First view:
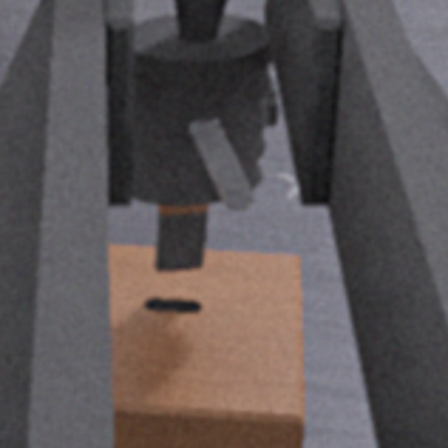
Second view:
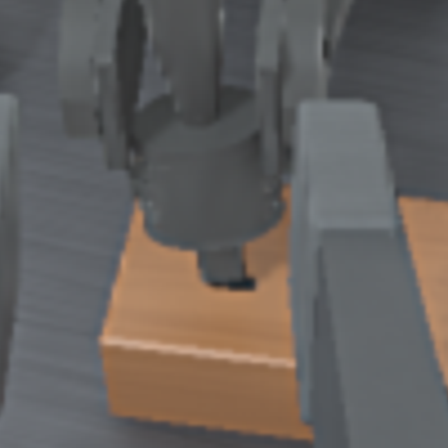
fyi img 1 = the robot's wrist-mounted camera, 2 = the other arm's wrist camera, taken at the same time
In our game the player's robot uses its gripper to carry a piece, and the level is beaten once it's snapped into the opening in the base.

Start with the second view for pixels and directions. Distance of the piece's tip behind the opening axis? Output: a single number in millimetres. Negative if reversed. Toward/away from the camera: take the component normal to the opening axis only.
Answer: -1
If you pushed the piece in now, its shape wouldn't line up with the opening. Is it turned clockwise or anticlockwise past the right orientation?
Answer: It's turned anticlockwise past it.
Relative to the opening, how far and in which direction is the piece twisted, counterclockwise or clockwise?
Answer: It's twisted 17° counterclockwise.
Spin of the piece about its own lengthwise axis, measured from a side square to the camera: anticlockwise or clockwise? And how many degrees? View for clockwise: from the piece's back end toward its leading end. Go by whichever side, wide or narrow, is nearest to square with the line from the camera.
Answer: Can't tell exactly from this view: somewhere between 13 deg clockwise and 15 deg anticlockwise. A closer look or another angle would help.
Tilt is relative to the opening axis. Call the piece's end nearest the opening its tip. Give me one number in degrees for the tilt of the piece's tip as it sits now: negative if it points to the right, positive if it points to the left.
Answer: -2°
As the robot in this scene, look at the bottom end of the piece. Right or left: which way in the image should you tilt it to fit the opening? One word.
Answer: left
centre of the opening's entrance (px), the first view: (173, 305)
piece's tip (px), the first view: (178, 266)
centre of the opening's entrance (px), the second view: (231, 281)
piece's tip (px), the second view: (223, 276)
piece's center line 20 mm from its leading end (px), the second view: (202, 137)
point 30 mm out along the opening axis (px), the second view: (214, 70)
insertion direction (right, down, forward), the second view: [0.05, 0.64, 0.76]
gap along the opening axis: 3 mm
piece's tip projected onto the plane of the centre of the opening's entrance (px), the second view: (224, 294)
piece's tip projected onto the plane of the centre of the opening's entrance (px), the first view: (178, 294)
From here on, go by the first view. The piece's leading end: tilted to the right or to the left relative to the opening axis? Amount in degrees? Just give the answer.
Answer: 2 deg left
